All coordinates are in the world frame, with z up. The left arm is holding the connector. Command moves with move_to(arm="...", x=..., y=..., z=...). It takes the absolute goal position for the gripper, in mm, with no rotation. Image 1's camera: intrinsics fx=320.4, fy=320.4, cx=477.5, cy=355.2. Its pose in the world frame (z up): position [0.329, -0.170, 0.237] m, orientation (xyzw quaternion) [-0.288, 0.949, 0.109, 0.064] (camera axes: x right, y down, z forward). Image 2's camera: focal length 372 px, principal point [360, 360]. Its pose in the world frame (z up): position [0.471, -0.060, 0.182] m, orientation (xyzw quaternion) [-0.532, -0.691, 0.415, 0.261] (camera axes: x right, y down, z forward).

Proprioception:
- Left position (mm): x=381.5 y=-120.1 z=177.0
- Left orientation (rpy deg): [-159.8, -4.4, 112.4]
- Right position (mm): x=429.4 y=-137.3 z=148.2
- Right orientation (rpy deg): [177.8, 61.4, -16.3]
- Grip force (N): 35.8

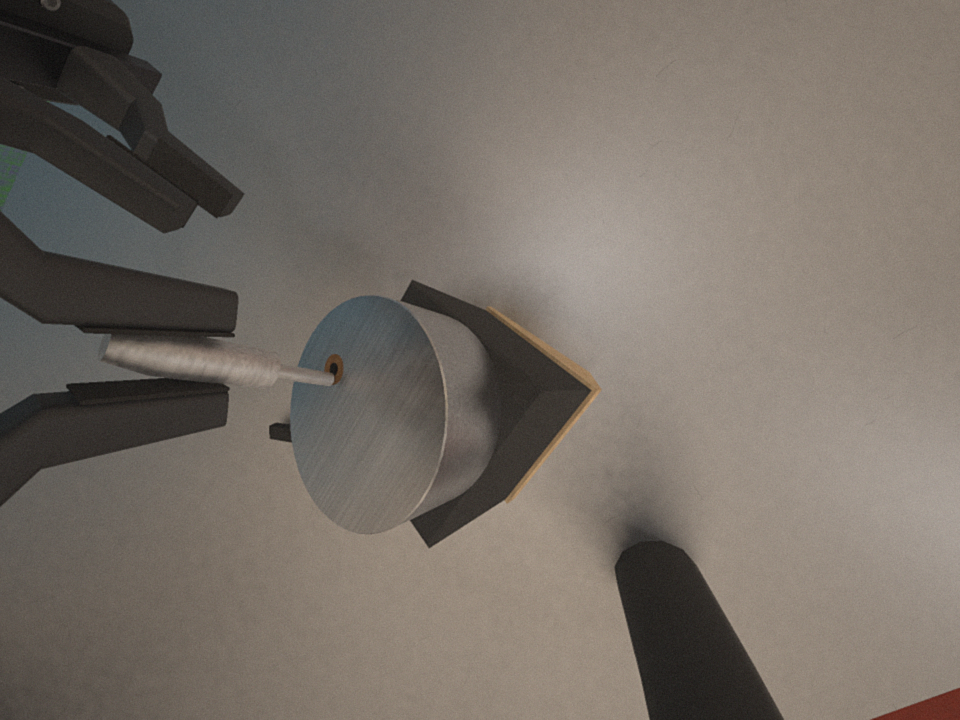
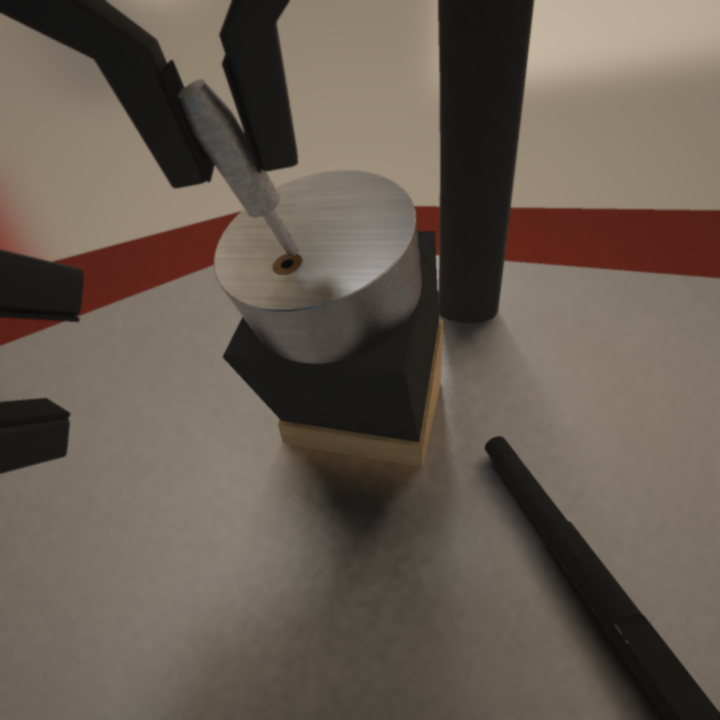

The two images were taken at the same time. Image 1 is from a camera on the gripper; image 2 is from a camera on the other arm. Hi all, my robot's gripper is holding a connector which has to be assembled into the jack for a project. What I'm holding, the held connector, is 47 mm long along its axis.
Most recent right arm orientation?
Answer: [177.8, 61.4, -16.3]
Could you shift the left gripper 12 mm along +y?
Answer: move_to(arm="left", x=381.5, y=-108.1, z=177.0)
